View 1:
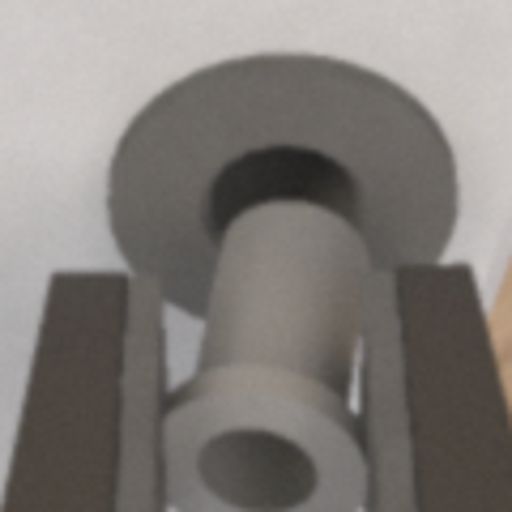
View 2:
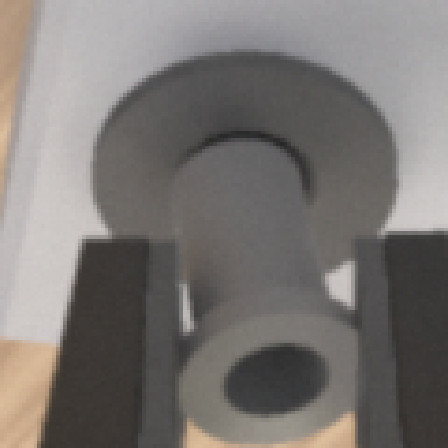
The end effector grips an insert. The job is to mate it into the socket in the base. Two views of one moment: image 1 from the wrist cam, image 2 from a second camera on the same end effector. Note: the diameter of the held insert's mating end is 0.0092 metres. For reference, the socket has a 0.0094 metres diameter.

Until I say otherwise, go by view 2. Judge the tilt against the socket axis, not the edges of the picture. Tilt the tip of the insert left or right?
Right
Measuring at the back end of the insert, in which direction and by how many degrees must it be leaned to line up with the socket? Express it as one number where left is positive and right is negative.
+9°
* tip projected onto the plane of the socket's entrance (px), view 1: [294, 231]
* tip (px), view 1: [295, 257]
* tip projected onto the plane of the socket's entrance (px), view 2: [235, 165]
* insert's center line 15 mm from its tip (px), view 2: [270, 352]
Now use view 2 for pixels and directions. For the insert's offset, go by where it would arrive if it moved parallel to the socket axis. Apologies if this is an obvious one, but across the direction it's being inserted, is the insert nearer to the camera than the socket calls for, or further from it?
nearer
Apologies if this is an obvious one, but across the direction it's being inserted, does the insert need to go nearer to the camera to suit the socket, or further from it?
further
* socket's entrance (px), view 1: [283, 208]
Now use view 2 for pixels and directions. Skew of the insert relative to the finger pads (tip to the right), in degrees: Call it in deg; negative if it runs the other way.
-9
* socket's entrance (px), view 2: [245, 185]
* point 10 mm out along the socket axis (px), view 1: [287, 324]
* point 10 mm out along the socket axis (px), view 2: [246, 288]
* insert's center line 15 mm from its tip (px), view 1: [262, 439]
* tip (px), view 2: [235, 188]
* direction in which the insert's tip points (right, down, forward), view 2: [-0.16, -0.57, 0.80]
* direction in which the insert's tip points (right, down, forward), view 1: [0.14, -0.54, 0.83]
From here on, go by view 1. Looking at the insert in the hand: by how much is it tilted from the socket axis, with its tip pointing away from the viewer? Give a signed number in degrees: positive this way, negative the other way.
+1
